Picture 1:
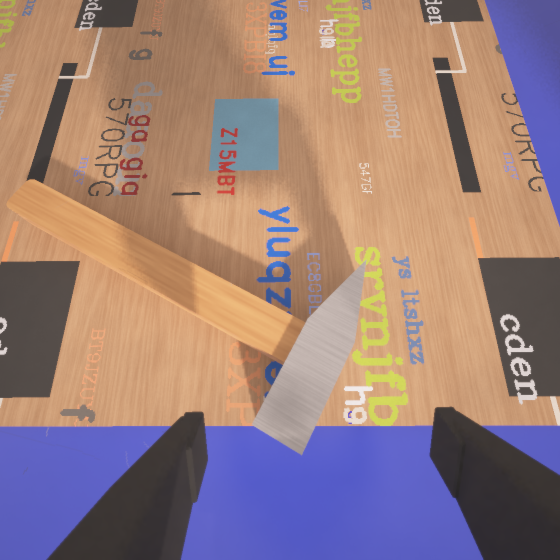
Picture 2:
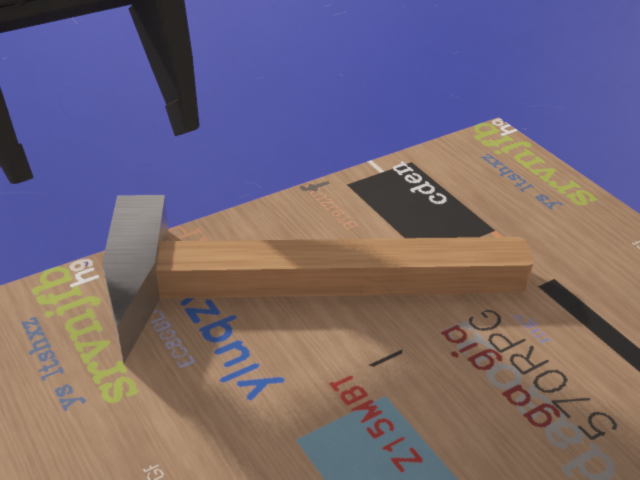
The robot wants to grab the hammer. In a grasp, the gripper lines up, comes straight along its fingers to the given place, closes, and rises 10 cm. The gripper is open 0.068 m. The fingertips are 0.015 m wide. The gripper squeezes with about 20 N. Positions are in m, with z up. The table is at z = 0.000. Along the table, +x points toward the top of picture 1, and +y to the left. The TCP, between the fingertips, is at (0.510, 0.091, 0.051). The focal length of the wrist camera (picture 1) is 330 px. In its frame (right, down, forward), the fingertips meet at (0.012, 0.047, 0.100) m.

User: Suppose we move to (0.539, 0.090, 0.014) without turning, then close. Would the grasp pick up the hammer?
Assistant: No.
